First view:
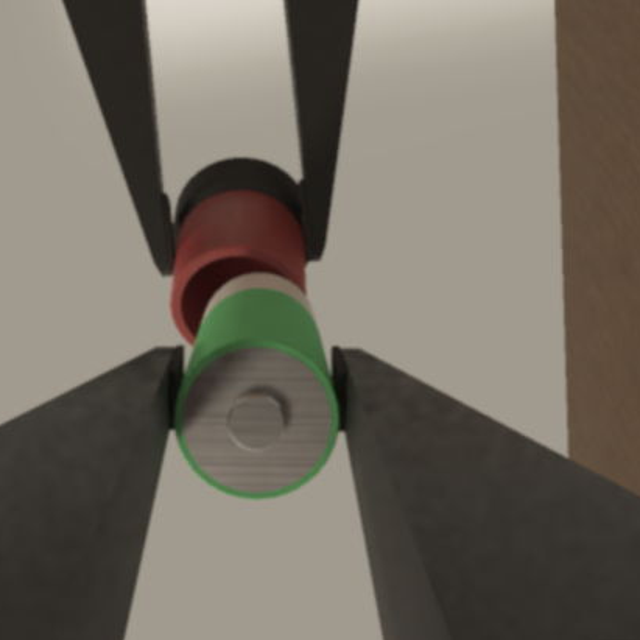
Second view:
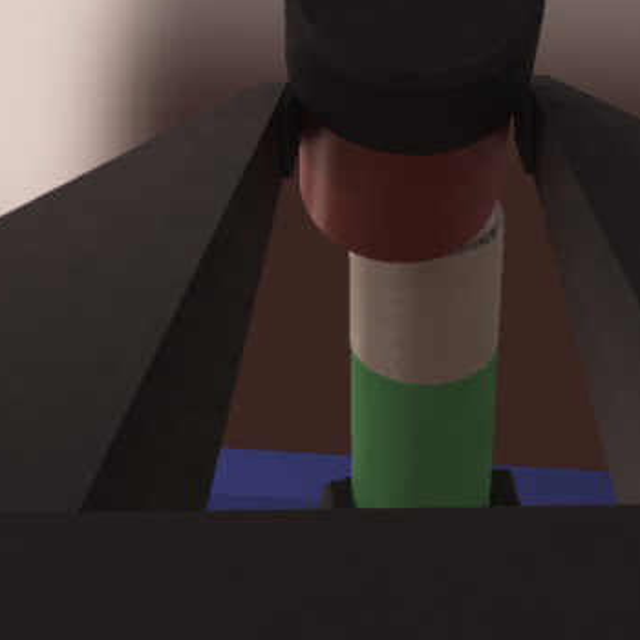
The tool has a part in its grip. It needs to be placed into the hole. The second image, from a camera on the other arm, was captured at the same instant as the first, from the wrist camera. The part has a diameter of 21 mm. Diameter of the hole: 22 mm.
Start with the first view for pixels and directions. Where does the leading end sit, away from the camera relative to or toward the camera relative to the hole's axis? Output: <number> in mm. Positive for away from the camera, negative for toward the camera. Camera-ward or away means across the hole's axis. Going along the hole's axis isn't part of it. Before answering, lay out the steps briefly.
The first view: leading end at (259, 329), hole at (238, 306)
The second view: leading end at (426, 211), hole at (399, 180)
Let g be the gap along the axis, d the offset away from the first view's camera, and s the offset to the right in the first view
s ≈ 4.1 mm
In the first view it looks 4.0 mm out along the axis: 0.52 g + 0.85 d - 0.01 s = 4.0
In the second view it looks 3.9 mm out along the axis: 0.59 g - 0.8 d - 0.15 s = 3.9
Solving: g = 7.7 mm, d = 0.0 mm
So: 0.0
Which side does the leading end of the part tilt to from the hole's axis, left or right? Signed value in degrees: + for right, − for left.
+1
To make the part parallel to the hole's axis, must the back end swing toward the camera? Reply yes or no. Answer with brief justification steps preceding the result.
Leading end at (259, 329)
50 mm back along its center line: (257, 387)
If it were straight, that would be at (257, 509)
The difference has a component of 105.2 px toward the camera
At about 5.43 px/mm, that's 105.2 / 5.43 = 19.4 mm
Its back end leans asin(19.4 / 50) = 23° that way, so its leading end points away from the camera
So: no
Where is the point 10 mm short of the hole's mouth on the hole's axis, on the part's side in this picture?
(237, 335)
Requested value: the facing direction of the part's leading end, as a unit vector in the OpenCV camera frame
[0.01, -0.18, 0.98]
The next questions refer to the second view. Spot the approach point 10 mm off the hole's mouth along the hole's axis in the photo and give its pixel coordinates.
(395, 223)
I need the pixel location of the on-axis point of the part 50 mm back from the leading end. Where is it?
(421, 490)
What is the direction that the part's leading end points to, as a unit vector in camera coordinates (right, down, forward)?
[0.00, -0.88, -0.47]
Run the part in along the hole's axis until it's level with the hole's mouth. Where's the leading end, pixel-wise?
(430, 178)
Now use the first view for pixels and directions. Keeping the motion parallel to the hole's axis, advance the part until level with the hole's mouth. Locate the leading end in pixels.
(260, 307)
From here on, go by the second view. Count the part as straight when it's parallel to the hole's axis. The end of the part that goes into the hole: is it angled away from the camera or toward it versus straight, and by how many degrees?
Away from the camera, 22°
